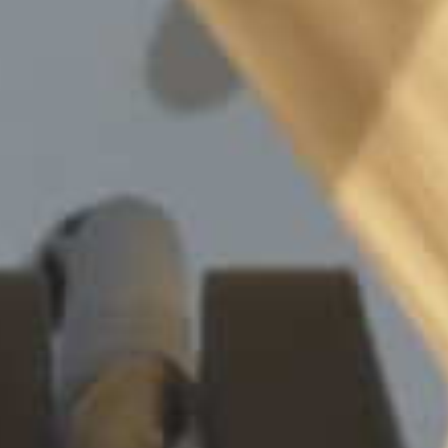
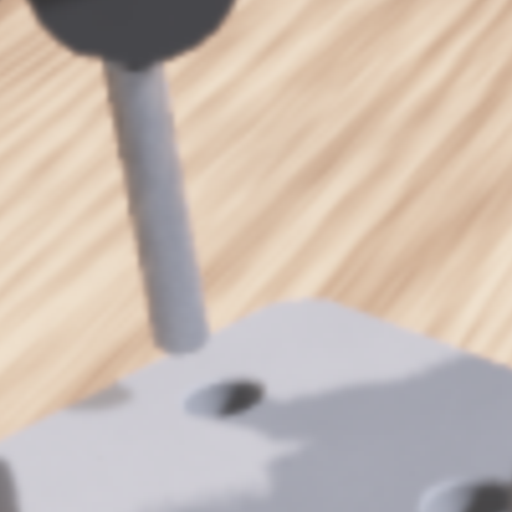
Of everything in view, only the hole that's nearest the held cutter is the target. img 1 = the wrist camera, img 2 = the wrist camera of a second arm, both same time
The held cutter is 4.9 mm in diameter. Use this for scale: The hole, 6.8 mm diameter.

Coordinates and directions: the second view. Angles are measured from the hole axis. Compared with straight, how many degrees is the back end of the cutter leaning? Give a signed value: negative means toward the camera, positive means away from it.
-6°
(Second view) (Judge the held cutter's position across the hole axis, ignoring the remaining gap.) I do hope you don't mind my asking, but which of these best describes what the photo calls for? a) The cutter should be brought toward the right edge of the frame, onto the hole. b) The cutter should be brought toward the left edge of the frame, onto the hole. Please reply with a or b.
a
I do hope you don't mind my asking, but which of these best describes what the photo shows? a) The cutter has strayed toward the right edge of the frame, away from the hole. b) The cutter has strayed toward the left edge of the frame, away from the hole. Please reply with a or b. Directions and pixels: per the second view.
b
